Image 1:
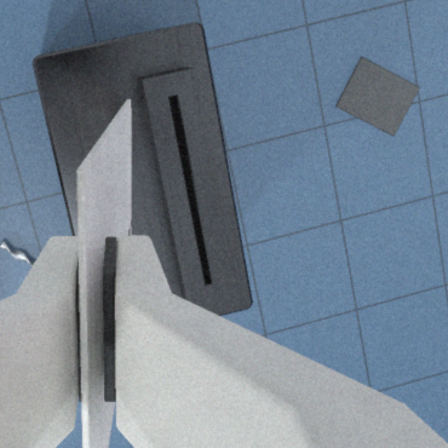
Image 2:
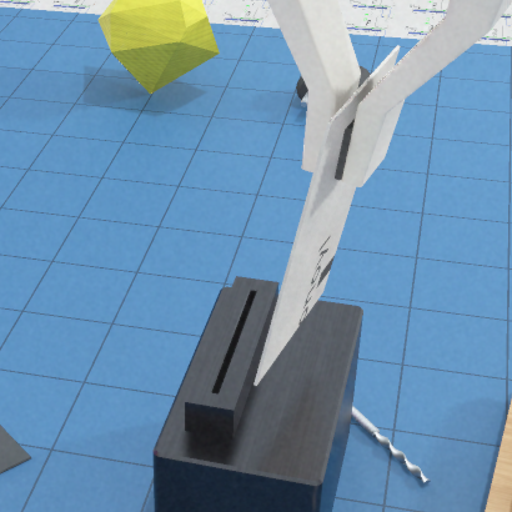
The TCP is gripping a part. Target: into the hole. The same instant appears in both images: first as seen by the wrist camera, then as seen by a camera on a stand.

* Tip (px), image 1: [129, 201]
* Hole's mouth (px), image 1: [191, 193]
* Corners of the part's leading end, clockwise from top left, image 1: [127, 104], [131, 104], [131, 292], [128, 292]
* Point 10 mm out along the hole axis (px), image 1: [199, 202]
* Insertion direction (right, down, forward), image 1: [-0.11, -0.17, 0.98]
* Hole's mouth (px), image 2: [235, 337]
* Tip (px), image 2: [290, 336]
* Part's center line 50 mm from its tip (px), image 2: [331, 199]
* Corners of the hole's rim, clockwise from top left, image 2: [250, 289], [256, 290], [217, 392], [211, 391]
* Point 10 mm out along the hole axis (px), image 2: [235, 311]
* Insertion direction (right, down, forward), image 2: [0.02, 0.81, 0.59]
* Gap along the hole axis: 6.8 mm
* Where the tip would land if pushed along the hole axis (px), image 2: [289, 354]
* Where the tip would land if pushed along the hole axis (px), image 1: [127, 195]
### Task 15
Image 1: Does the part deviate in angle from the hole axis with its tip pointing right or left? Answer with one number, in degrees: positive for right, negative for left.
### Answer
10
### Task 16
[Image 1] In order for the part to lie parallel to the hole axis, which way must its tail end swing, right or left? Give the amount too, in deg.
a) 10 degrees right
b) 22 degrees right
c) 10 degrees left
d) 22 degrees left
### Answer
a
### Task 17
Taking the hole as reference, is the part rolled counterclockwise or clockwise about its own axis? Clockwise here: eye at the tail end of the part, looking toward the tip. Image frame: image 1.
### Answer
Clockwise
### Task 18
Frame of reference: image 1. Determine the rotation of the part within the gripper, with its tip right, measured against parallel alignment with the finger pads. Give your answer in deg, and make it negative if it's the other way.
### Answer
4
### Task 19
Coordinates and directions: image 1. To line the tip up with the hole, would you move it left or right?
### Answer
Right
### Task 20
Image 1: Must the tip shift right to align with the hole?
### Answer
Yes
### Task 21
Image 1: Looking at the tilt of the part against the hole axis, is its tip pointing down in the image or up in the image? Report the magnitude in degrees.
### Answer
Up, 1 degree
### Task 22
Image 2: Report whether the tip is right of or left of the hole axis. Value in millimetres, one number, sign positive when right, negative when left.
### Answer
16.8
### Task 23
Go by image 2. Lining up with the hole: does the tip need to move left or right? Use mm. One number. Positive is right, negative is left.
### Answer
-16.8
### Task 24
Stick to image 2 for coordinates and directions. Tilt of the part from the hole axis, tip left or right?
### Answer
Left
